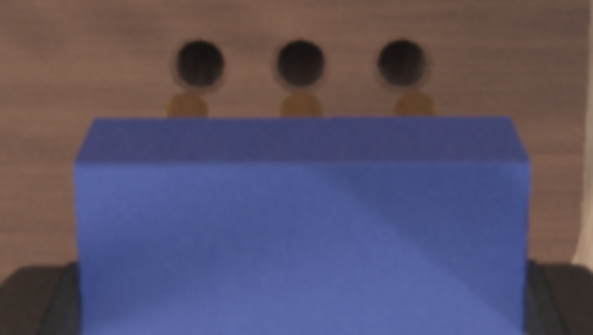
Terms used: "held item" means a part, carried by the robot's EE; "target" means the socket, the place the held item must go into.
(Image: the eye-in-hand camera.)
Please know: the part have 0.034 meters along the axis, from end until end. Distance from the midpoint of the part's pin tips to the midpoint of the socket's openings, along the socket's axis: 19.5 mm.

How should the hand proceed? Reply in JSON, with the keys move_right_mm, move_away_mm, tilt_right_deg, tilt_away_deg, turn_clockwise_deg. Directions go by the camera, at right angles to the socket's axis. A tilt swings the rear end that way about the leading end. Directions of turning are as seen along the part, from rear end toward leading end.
{"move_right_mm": 0.0, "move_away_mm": 0.2, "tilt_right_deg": 0, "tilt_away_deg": 0, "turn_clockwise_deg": 0}
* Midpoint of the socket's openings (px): (301, 113)
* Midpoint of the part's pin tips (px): (301, 168)
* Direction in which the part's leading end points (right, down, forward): [-0.01, -0.20, 0.98]
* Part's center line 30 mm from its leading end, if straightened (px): (301, 288)
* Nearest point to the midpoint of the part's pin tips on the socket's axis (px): (301, 169)
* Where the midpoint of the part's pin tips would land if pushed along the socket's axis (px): (301, 112)
